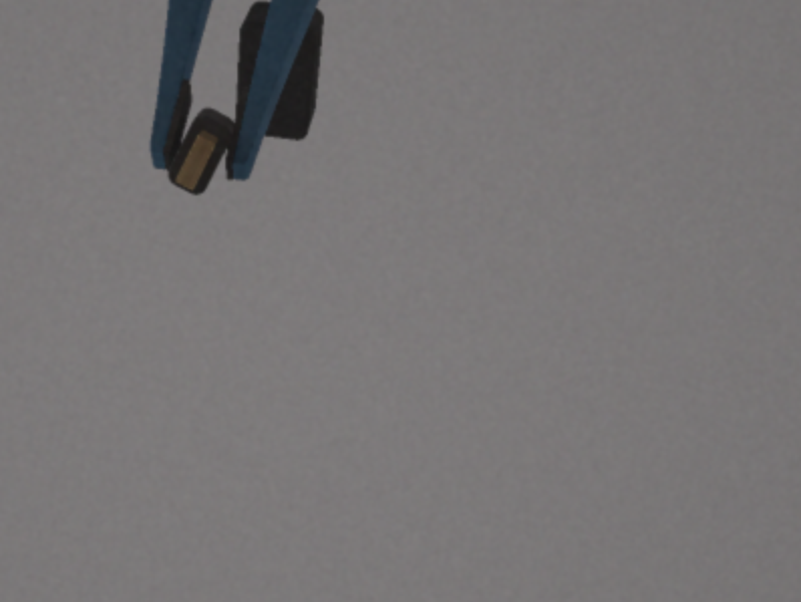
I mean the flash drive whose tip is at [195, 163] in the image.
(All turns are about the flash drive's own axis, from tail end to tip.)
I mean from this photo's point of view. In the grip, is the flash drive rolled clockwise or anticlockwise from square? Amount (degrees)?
Clockwise, 21°

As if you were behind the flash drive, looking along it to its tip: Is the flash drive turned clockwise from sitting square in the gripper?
No

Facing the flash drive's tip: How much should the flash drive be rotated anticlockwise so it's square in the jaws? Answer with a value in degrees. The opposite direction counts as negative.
+21

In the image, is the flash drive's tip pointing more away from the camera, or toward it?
Toward
